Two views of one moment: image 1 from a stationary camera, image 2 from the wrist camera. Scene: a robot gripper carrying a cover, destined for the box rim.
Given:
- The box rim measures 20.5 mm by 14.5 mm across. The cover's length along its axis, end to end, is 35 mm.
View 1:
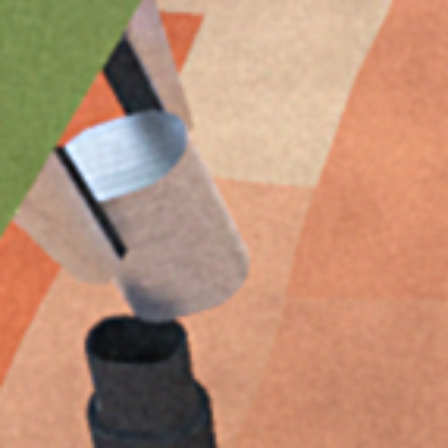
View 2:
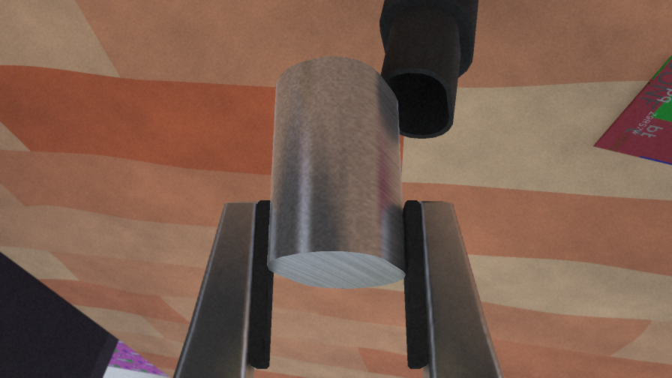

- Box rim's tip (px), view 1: [135, 340]
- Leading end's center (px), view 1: [188, 277]
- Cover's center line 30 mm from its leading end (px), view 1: [129, 174]
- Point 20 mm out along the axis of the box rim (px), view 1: [121, 264]
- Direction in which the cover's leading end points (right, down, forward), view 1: [0.33, 0.58, 0.75]
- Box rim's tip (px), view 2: [416, 105]
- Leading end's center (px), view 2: [338, 95]
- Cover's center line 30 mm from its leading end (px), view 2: [338, 244]
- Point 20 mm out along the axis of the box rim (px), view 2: [403, 185]
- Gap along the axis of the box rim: 5.0 mm
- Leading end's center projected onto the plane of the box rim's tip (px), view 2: [343, 77]
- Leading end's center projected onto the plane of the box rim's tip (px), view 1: [190, 296]
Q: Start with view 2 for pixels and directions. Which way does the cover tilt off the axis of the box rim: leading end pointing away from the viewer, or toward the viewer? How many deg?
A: Toward, 10°
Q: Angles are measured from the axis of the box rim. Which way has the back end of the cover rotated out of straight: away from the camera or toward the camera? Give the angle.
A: Away from the camera, 10°
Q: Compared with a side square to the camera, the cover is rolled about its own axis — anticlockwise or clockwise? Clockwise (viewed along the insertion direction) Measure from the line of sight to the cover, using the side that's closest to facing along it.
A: Anticlockwise
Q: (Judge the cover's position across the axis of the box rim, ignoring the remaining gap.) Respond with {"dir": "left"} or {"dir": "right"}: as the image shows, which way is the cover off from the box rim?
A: {"dir": "left"}
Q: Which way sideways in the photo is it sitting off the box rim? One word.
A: left
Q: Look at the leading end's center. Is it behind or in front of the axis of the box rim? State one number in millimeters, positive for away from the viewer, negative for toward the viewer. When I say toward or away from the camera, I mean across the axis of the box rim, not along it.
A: -3.7
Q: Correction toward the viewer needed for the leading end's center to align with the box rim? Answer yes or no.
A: No
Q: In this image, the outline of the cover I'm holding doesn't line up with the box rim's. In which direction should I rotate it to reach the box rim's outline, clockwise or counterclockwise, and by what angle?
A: Clockwise, 11°.
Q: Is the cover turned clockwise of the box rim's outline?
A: No.
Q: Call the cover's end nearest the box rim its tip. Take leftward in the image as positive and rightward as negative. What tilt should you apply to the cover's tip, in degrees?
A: -12°
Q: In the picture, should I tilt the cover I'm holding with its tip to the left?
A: No
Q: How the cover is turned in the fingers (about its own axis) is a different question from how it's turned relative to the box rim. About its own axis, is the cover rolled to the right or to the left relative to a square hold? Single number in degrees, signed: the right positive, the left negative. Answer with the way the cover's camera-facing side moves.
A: -27
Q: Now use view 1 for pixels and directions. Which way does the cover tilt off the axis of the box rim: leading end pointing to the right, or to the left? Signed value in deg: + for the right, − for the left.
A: 16
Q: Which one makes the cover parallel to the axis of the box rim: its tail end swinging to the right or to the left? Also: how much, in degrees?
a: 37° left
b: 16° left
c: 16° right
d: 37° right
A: c
